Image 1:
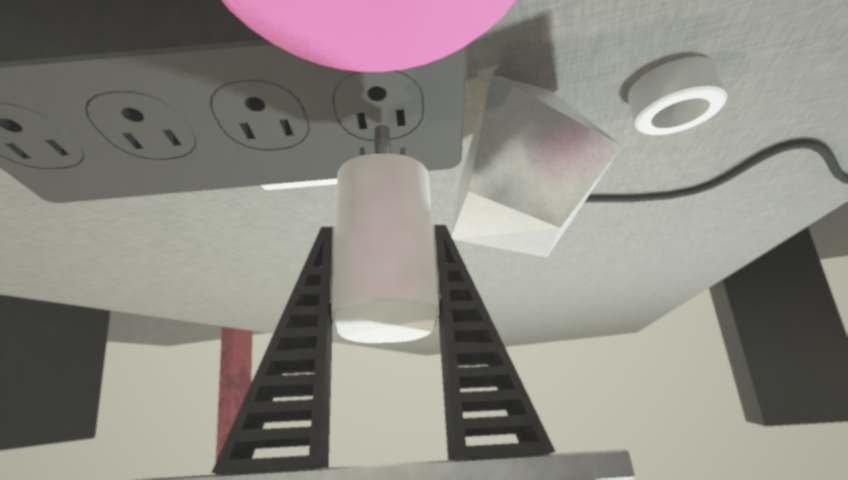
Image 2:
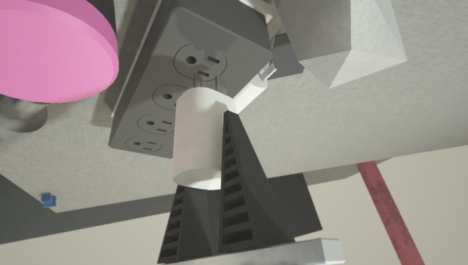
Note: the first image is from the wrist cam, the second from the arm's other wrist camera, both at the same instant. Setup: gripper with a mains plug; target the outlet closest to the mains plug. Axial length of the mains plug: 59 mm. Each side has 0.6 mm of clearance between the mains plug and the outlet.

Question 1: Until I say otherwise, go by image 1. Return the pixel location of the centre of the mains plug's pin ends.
(382, 142)
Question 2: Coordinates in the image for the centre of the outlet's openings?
(379, 108)
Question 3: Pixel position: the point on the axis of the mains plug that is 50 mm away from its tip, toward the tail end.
(385, 290)
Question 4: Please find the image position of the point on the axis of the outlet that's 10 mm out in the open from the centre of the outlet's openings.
(380, 131)
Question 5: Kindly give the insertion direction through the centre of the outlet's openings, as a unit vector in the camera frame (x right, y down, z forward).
[-0.08, -0.87, 0.49]
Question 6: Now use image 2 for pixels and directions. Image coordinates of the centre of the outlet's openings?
(200, 63)
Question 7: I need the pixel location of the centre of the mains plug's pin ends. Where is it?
(206, 80)
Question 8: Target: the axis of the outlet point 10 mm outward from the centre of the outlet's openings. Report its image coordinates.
(200, 76)
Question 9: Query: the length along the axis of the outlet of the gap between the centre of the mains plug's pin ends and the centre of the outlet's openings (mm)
11 mm
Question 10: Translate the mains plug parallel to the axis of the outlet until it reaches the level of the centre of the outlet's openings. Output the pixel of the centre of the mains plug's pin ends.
(206, 66)
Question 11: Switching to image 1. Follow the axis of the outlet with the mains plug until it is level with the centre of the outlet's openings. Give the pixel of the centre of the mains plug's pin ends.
(381, 116)
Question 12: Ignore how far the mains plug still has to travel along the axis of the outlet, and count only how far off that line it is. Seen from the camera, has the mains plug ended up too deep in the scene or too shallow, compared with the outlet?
Too deep
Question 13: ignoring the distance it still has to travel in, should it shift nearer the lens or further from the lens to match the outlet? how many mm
nearer the lens, 4 mm
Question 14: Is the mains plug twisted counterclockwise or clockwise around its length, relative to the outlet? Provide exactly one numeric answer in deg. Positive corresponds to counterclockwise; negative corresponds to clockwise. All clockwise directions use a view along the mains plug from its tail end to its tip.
-6
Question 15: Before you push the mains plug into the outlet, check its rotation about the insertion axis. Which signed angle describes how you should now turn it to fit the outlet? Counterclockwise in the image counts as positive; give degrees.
+6°
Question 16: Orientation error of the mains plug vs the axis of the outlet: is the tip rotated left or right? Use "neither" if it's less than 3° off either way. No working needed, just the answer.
neither
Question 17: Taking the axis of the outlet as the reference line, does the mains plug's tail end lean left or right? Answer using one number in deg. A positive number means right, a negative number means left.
-1
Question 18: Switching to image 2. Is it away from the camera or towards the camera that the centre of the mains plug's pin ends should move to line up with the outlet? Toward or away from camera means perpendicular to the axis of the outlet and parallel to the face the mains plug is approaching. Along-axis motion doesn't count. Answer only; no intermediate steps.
Towards
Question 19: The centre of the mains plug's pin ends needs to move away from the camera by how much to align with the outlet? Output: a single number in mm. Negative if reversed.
-2
